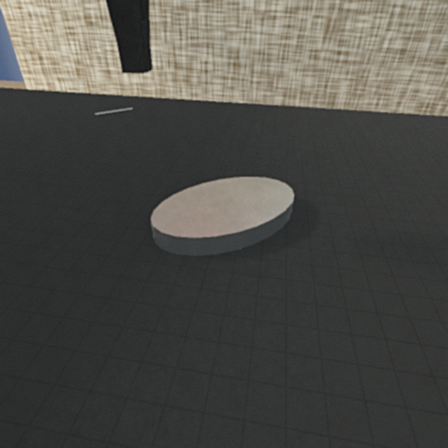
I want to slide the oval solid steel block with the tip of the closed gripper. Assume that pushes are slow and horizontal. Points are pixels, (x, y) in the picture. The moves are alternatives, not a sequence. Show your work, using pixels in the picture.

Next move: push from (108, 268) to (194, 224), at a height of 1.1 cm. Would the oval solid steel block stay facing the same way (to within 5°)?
Center of mass: (227, 210)
The line of the push goes through the center of mass.
That leaves almost no lever to turn it.
Answer: Yes.

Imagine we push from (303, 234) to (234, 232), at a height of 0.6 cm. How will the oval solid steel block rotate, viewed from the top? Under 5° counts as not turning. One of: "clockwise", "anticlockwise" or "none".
Center of mass: (227, 210)
Looking along the push, its line passes 2.6 cm left of the center of mass.
Pushing on the left turns it clockwise.
Answer: clockwise

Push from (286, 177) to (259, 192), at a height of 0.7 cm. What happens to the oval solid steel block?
Center of mass: (227, 210)
Looking along the push, its line passes 0.1 cm right of the center of mass.
That leaves almost no lever to turn it.
Answer: It slides along with almost no turn.
